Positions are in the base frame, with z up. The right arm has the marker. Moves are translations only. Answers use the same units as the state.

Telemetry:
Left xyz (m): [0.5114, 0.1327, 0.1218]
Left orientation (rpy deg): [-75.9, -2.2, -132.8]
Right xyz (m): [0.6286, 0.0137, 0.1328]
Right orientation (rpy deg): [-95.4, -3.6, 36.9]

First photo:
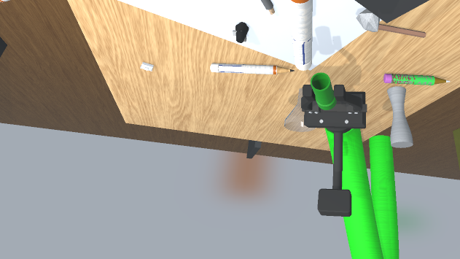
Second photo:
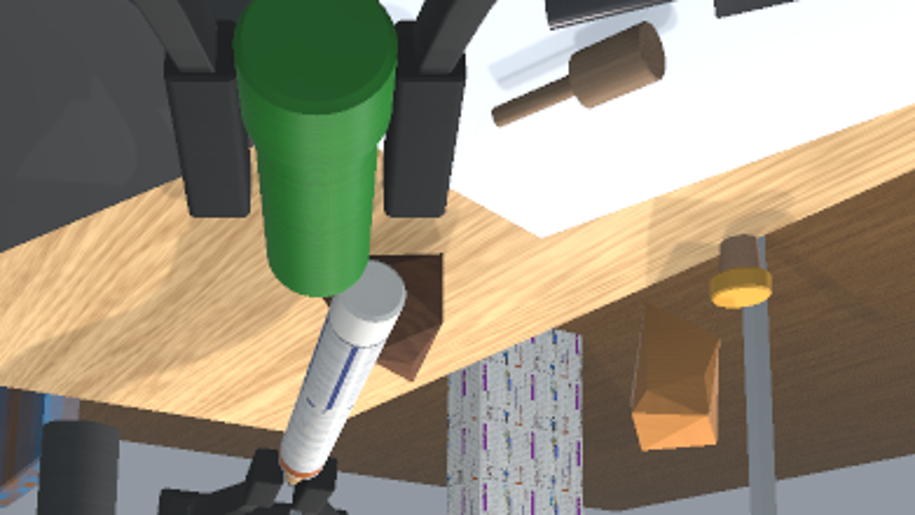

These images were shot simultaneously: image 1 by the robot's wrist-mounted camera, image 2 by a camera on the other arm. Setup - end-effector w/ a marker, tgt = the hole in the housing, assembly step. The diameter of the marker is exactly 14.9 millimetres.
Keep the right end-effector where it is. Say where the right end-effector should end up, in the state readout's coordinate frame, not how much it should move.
[0.6286, 0.0137, 0.1328]
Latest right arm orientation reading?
[-95.4, -3.6, 36.9]
